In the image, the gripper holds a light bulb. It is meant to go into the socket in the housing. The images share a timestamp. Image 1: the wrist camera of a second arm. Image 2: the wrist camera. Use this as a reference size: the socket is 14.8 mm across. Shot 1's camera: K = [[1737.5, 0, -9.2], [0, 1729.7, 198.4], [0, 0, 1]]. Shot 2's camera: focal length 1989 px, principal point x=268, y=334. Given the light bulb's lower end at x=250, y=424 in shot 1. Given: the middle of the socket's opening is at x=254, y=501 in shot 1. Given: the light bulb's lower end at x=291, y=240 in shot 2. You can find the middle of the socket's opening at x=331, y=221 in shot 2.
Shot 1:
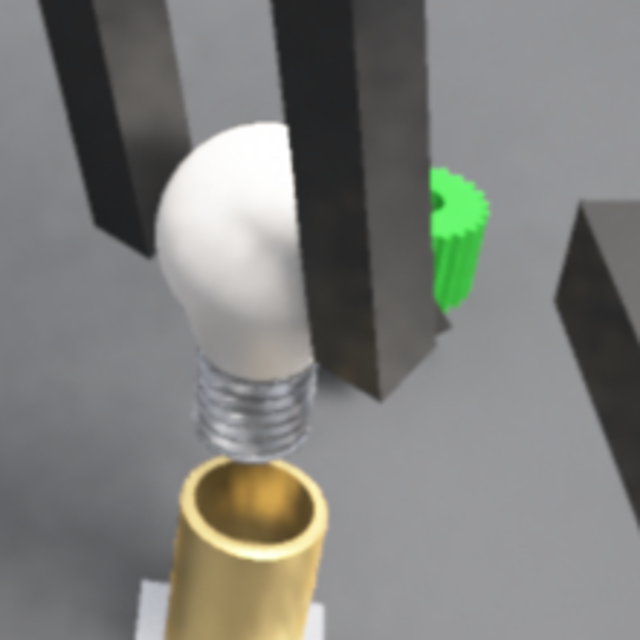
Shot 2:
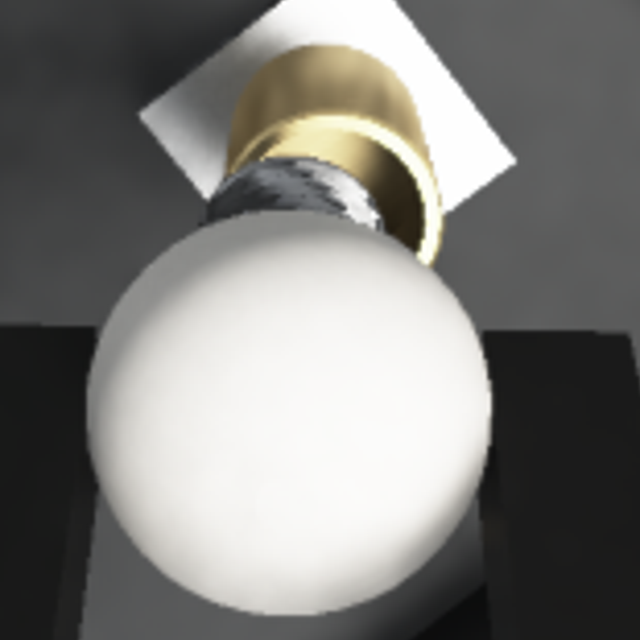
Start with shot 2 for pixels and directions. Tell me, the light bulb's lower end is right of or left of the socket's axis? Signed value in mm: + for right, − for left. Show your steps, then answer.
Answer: Leading end at x=291, y=240, socket at x=331, y=221
Gap along the axis ≈ 9.7 mm
Pushed straight in, it lands at x=292, y=206
Its miss has a component of 39.1 px left
Scale that way ≈ 12.92 px/mm
Offset = 39.1 / 12.92 = 3.0 mm
So: -3.0
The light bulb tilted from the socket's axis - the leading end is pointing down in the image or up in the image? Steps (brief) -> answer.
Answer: Leading end at x=291, y=240
30 mm back along its center line: x=288, y=417
If it were straight, that would be at x=290, y=380
The difference has a component of 38.2 px down in the image
At about 16.01 px/mm, that's 38.2 / 16.01 = 2.4 mm
Its tail end leans asin(2.4 / 30) = 5° that way, so its leading end points up in the image
So: Up
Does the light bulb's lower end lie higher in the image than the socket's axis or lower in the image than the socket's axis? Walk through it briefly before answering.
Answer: Leading end at x=291, y=240, socket at x=331, y=221
Gap along the axis ≈ 9.7 mm
Pushed straight in, it lands at x=292, y=206
Its miss has a component of 15.1 px up in the image
Scale that way ≈ 12.5 px/mm
Offset = 15.1 / 12.5 = 1.2 mm
So: Higher
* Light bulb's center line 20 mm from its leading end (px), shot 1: x=261, y=298
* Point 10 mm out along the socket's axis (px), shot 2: x=333, y=257
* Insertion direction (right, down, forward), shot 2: [0.01, -0.32, 0.95]
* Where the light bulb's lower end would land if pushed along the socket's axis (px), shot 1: x=241, y=484
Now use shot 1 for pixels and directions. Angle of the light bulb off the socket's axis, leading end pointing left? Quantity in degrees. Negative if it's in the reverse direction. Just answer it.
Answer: -3
